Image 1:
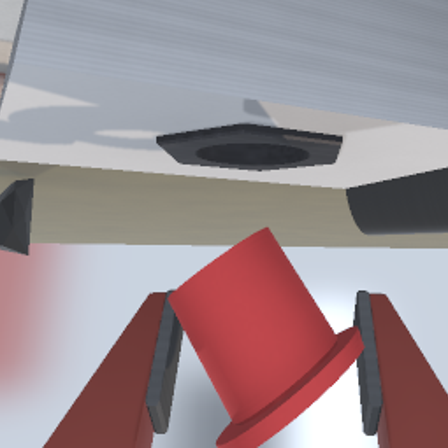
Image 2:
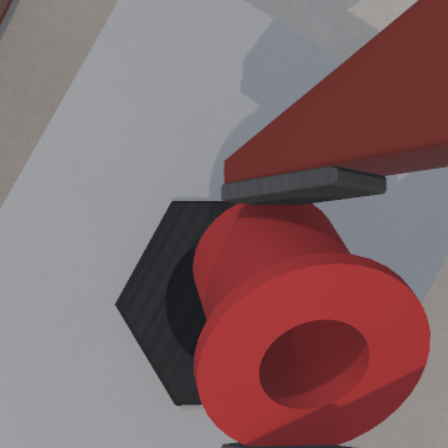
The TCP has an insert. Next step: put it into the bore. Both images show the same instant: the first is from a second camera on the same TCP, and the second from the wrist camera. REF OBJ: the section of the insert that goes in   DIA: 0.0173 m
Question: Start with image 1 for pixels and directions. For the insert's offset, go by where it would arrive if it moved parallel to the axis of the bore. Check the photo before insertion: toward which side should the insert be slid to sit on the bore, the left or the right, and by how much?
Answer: The right, 4.5 mm

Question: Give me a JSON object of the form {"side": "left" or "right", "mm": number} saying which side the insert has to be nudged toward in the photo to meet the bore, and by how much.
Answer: {"side": "right", "mm": 4.5}

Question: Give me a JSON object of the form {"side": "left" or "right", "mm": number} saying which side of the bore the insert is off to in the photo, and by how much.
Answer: {"side": "left", "mm": 4.5}

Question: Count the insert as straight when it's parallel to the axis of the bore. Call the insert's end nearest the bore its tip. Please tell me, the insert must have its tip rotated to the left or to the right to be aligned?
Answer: To the right.

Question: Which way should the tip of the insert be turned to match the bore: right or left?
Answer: Right

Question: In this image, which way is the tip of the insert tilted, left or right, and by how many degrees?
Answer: Left, 35 degrees

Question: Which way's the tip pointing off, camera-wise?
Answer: Away from the camera.

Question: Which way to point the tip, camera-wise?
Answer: Toward the camera.
